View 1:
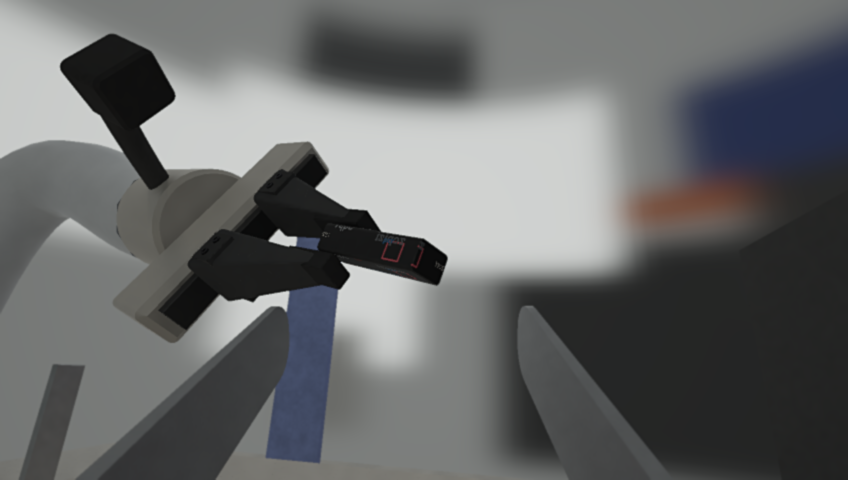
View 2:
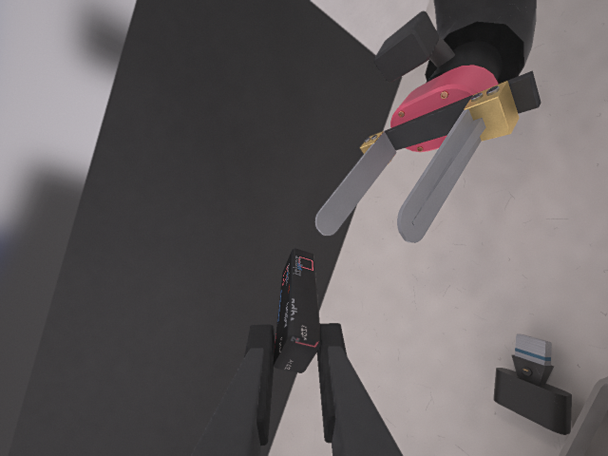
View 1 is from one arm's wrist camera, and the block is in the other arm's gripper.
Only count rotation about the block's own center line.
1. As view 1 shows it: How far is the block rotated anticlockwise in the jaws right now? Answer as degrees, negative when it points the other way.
20

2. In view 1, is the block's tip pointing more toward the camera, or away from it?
Toward

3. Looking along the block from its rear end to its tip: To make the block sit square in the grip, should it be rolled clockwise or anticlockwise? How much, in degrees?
20 degrees anticlockwise

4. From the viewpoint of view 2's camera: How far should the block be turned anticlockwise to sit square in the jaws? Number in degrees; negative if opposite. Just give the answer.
20

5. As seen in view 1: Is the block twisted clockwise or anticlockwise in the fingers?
Anticlockwise
